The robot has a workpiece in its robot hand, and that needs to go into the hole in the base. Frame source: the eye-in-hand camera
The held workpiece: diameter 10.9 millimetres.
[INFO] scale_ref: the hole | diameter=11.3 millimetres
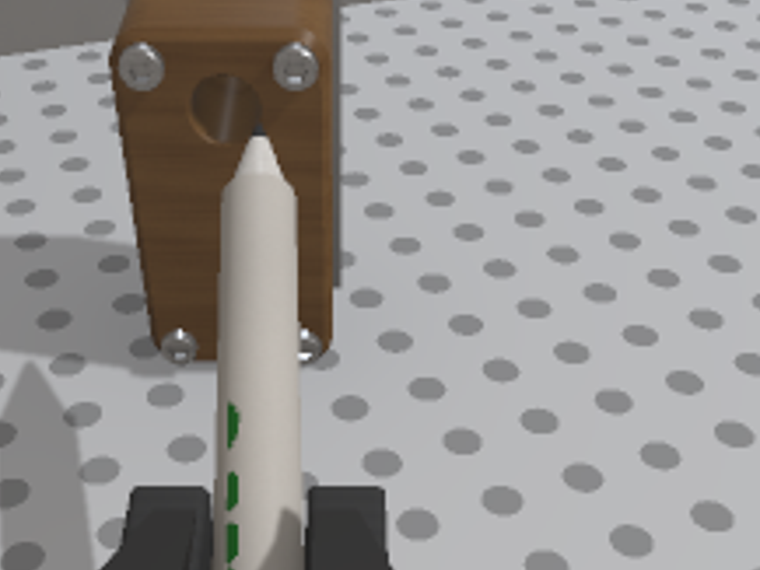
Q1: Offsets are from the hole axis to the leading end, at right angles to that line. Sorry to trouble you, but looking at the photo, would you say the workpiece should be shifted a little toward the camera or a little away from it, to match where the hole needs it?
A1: away
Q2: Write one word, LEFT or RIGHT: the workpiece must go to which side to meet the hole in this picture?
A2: LEFT
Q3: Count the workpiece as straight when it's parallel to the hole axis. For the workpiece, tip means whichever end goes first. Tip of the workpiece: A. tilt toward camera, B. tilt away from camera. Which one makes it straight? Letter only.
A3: B
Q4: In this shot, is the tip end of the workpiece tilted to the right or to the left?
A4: It's tilted to the left.
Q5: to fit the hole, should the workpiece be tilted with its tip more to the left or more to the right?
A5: right
